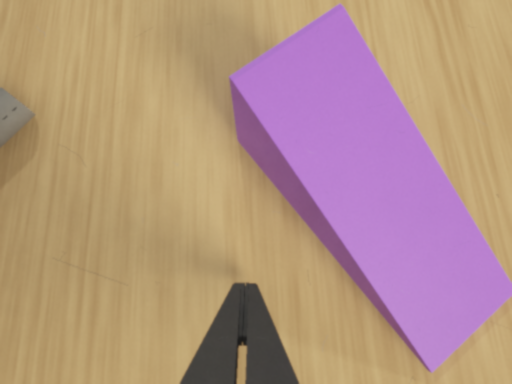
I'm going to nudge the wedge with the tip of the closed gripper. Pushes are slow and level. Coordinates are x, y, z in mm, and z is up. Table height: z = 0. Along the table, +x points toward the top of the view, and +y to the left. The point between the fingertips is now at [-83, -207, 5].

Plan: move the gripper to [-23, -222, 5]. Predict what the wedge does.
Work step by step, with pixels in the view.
The push goes from [245, 286] to [281, 143].
In the view, it goes mostly up.
The center of mass is at [347, 167]. Projected to the push's height, it's at [340, 176].
The push's line passes left of the center of mass.
Pushing up, left of the center of mass, turns it clockwise.
Answer: It slides, and turns clockwise by about 15° (seen from above).

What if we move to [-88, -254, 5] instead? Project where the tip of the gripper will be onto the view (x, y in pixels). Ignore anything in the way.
[368, 299]

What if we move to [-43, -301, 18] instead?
[489, 177]

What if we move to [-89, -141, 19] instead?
[51, 305]

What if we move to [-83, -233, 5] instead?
[311, 286]

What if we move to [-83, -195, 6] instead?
[212, 286]
